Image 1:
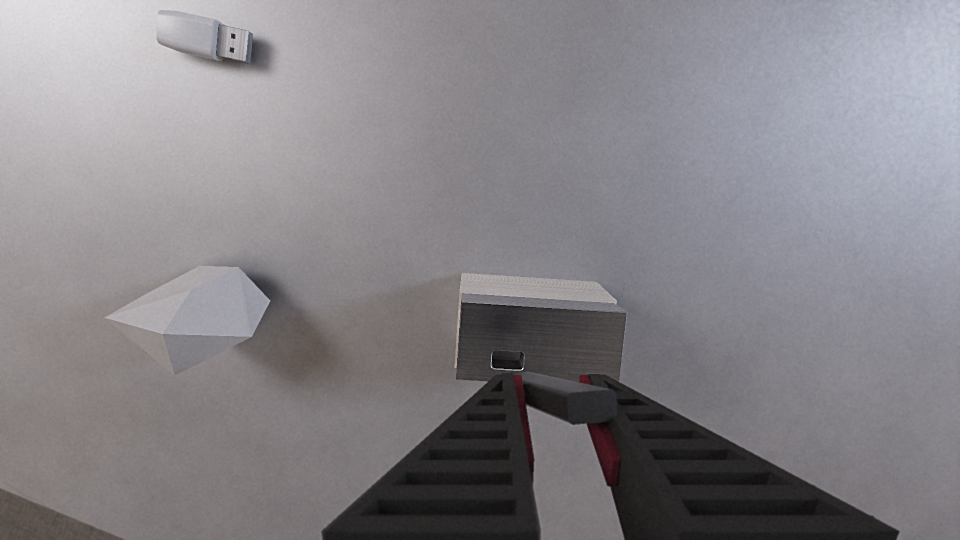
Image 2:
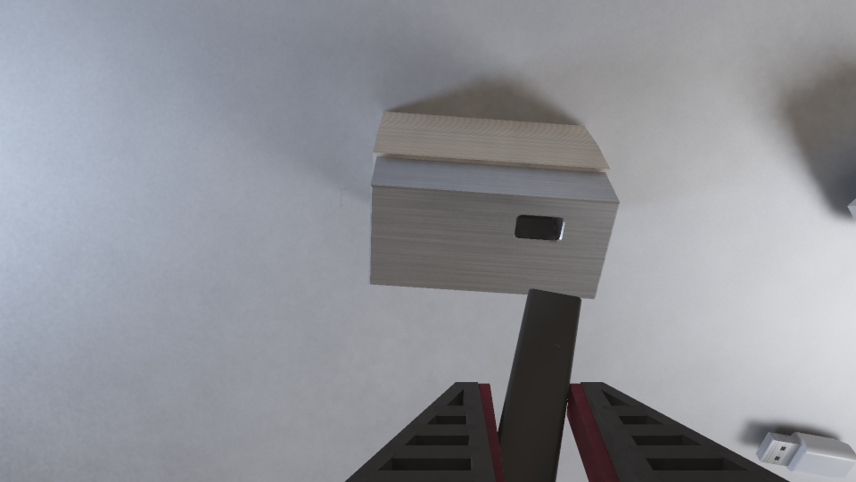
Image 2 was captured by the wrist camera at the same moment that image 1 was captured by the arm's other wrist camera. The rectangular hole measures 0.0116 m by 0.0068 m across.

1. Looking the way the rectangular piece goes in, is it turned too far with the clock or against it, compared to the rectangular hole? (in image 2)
Against it
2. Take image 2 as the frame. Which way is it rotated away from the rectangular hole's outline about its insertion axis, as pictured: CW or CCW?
CCW
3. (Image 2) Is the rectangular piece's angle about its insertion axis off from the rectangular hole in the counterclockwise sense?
Yes.
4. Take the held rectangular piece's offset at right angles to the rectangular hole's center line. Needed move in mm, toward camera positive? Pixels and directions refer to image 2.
1.7 mm
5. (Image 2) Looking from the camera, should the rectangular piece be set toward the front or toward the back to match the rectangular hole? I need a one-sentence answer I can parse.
It should be set toward the front.
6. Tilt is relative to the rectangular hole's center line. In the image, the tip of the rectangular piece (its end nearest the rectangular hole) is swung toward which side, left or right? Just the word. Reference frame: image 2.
right
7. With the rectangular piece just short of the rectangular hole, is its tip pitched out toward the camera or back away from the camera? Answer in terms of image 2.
Out toward the camera
